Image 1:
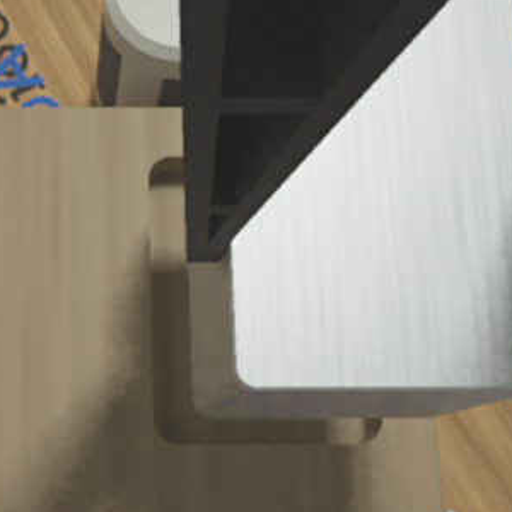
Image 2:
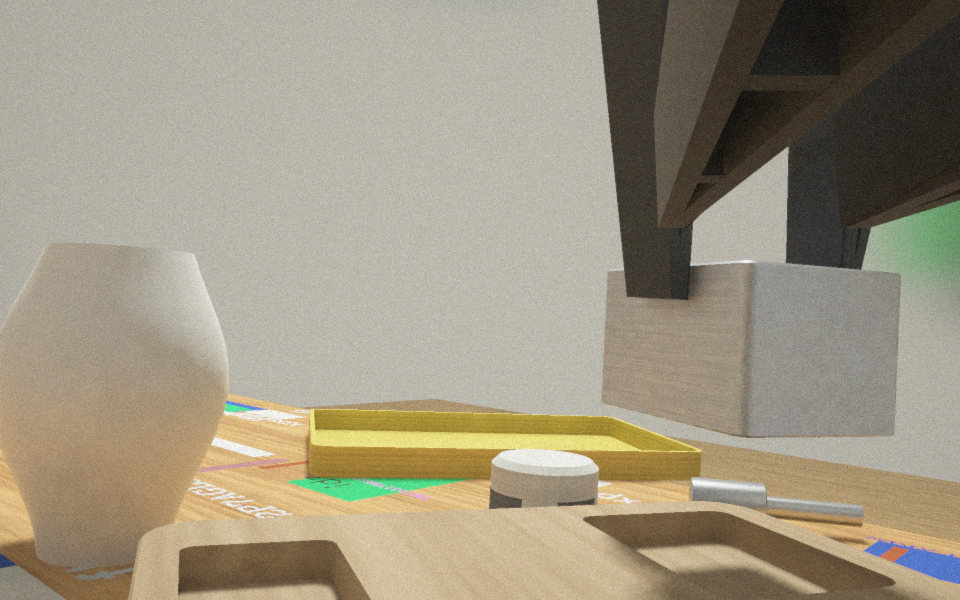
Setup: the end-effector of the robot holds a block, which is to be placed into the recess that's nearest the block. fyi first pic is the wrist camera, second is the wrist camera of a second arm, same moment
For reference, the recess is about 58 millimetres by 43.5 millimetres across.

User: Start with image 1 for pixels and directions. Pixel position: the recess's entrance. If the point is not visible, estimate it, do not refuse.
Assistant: (262, 295)
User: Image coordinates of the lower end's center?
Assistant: (308, 253)
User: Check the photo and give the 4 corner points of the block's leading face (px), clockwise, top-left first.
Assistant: (185, 102), (413, 102), (440, 416), (195, 416)
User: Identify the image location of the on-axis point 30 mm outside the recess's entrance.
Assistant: (305, 250)
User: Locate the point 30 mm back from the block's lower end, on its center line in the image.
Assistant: (375, 185)
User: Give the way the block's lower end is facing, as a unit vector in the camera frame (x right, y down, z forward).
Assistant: [0.00, 0.19, 0.98]
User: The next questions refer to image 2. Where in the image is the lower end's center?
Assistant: (733, 417)
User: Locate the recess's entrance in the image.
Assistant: (723, 546)
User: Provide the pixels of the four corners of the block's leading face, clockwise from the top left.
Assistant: (599, 402), (727, 403), (897, 436), (740, 437)
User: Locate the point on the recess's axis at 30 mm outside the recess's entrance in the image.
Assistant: (729, 412)
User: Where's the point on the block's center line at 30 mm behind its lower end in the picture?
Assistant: (739, 283)
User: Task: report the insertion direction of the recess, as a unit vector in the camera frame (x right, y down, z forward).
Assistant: [-0.05, 1.00, -0.02]
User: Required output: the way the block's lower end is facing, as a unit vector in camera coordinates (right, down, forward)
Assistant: [-0.05, 1.00, -0.02]
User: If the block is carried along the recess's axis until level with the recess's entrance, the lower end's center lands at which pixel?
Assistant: (726, 546)
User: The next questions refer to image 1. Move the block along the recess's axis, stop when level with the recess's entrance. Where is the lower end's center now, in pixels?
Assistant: (266, 296)
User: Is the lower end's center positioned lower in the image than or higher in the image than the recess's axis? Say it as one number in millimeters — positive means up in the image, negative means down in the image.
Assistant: 0
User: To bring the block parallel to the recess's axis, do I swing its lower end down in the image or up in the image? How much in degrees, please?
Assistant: 0 degrees
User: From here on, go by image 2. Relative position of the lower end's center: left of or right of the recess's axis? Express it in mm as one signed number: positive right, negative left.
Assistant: 1
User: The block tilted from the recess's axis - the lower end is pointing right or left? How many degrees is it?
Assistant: 0 degrees
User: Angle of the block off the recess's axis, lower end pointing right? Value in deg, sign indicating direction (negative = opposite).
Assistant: 0
